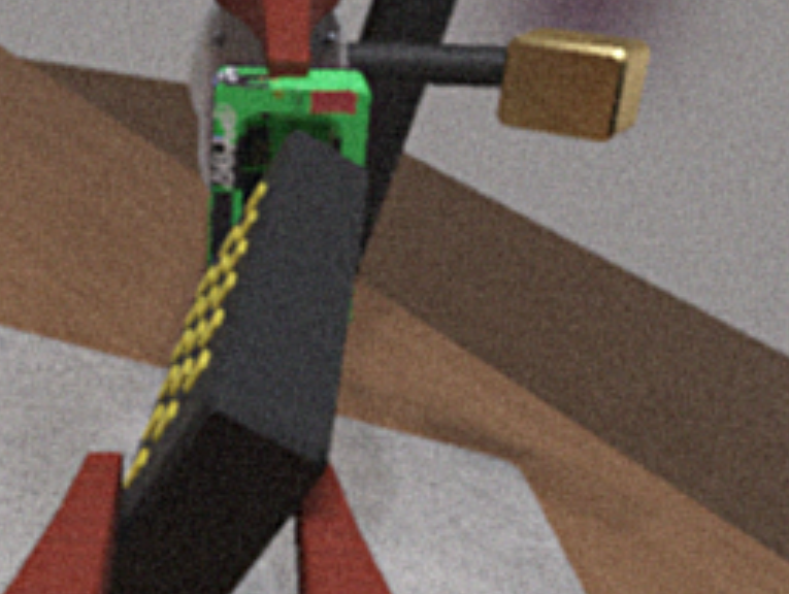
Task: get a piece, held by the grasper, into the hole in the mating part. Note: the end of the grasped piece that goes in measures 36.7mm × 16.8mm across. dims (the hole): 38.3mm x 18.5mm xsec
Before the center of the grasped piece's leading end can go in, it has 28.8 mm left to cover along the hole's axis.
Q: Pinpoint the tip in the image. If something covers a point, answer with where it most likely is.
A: (283, 228)

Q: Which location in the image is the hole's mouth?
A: (284, 212)

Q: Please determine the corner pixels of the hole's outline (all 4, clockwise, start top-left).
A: (245, 119), (335, 122), (321, 299), (237, 297)

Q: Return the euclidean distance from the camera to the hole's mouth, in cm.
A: 25.8 cm

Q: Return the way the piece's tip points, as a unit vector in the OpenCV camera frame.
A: [0.18, -0.55, 0.81]

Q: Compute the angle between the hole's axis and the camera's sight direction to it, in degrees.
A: 17 degrees

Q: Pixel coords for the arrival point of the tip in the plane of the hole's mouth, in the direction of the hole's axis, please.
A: (279, 186)

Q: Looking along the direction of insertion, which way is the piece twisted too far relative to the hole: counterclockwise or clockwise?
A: clockwise

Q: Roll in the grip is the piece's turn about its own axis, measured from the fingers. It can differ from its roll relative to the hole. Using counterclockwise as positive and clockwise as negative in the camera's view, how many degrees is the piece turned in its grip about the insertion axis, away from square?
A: -26°

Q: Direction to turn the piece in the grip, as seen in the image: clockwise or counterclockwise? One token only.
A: counterclockwise

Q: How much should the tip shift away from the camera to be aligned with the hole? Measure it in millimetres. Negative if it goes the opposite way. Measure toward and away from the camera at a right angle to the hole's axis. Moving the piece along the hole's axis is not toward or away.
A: 6

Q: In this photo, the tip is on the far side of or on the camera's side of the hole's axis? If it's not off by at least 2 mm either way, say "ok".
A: Camera's side

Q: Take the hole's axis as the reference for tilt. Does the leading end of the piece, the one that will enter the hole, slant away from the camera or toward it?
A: toward

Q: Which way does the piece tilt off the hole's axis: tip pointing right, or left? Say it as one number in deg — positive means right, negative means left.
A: 8

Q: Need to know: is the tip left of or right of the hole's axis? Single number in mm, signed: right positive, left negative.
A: -1
